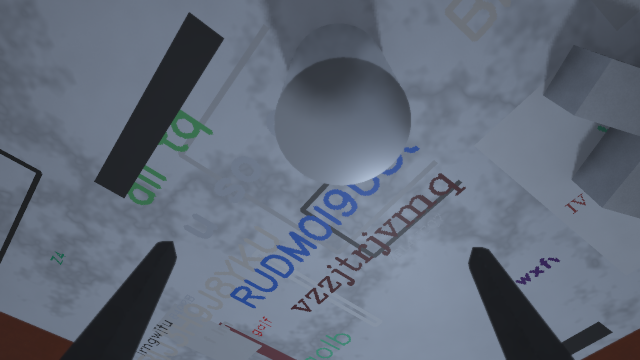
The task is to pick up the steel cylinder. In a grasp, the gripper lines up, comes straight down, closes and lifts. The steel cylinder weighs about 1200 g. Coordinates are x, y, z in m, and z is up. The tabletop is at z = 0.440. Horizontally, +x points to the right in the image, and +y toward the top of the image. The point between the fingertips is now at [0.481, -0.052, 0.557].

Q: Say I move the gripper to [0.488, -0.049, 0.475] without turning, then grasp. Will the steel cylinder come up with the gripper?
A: No
